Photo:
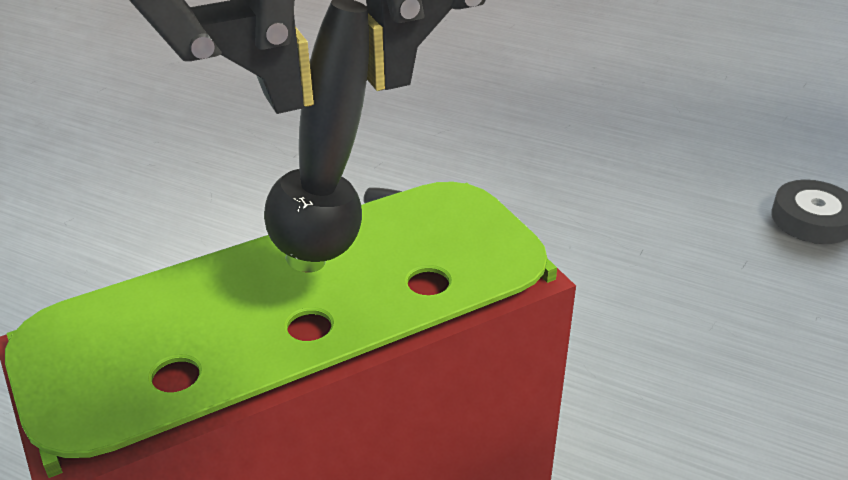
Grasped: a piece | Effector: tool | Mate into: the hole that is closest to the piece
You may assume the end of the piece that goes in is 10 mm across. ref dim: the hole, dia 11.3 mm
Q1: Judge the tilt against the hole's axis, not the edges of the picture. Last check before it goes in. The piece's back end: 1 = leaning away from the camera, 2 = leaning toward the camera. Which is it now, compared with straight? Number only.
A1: 1
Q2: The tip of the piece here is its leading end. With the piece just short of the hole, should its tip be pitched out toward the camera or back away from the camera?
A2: Back away from the camera
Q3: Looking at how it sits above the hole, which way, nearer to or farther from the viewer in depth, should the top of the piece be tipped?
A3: Toward the viewer
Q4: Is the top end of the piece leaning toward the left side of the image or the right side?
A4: Right side
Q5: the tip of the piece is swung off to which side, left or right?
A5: left
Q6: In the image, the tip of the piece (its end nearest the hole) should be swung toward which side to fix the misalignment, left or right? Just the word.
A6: right
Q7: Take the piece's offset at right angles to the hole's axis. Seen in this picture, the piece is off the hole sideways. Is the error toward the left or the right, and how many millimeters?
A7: Toward the right, 0.8 mm
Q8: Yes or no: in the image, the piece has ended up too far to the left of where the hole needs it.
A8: No
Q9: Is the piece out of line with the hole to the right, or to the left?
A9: right
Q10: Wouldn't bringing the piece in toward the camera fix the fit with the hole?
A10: Yes
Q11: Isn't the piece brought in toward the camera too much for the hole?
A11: No
